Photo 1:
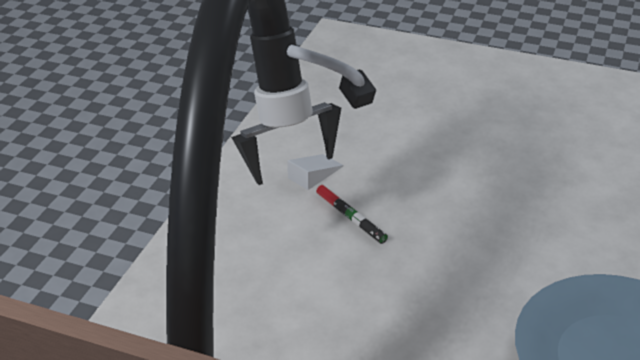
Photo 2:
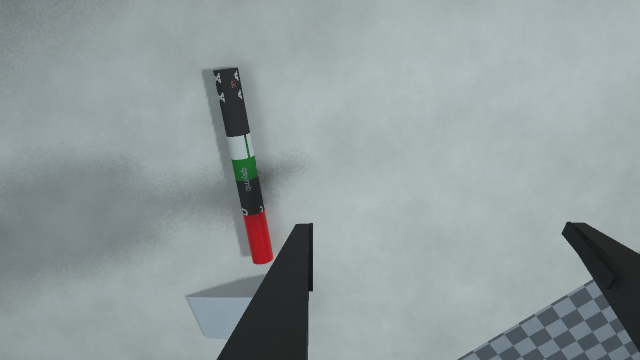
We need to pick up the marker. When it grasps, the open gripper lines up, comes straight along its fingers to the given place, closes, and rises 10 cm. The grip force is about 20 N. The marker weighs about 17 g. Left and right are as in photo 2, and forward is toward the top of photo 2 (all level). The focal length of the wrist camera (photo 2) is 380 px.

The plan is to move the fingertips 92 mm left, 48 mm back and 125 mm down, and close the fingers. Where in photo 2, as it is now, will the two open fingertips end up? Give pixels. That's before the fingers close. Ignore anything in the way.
[187, 214] and [319, 214]

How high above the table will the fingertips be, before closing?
8 mm

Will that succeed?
Yes.

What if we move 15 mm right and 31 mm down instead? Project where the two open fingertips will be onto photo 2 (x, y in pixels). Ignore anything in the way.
[346, 198] and [555, 198]

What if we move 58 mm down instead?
[313, 179] and [495, 179]
